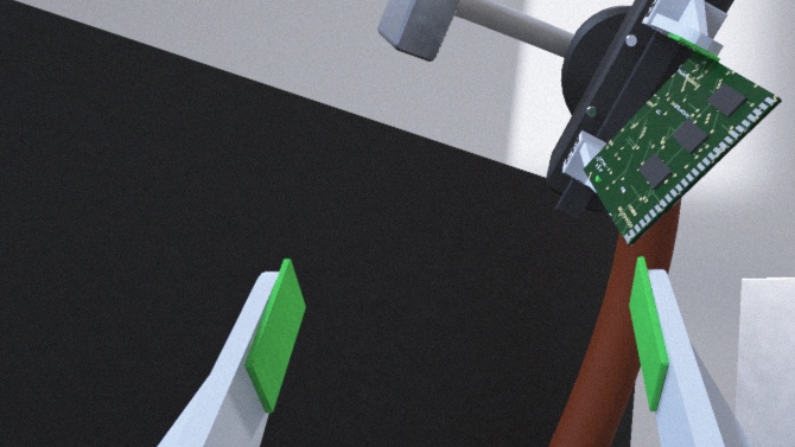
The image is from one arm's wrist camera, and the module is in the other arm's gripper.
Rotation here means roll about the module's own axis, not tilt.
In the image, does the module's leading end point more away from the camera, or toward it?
toward
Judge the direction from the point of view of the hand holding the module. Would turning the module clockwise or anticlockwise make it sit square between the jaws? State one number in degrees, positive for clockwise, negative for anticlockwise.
+15
